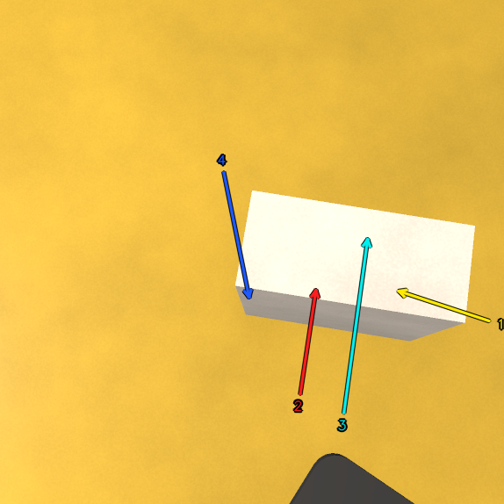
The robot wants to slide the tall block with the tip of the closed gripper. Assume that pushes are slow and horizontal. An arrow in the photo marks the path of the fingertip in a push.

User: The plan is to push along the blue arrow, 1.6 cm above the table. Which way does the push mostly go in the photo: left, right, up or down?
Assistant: down

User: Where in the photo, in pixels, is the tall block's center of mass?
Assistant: (342, 277)

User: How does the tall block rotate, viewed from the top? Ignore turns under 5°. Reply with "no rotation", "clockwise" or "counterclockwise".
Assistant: counterclockwise
